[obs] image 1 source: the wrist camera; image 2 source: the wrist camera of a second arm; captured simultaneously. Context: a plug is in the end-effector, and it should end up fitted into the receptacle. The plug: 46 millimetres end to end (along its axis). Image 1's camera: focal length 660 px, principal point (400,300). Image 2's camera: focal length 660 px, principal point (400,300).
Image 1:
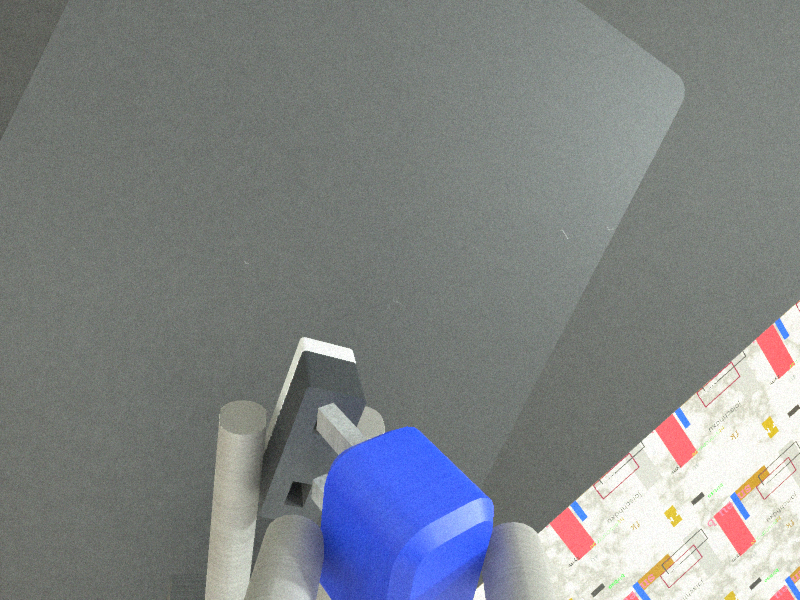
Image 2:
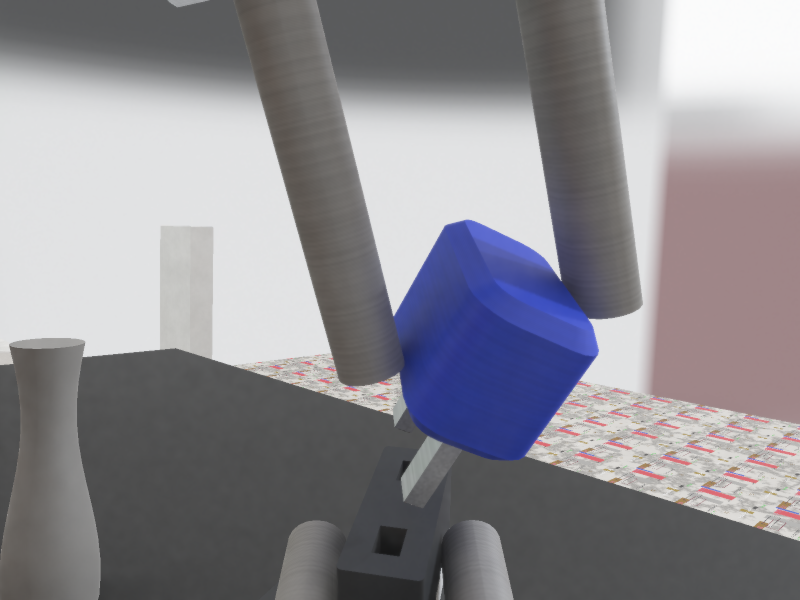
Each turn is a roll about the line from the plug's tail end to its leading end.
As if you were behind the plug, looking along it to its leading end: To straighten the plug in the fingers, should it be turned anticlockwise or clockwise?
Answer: anticlockwise
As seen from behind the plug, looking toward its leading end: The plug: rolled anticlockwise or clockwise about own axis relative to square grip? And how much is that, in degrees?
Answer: clockwise, 7°
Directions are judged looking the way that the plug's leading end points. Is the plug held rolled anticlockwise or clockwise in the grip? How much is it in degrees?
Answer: clockwise, 7°
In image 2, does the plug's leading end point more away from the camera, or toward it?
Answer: away
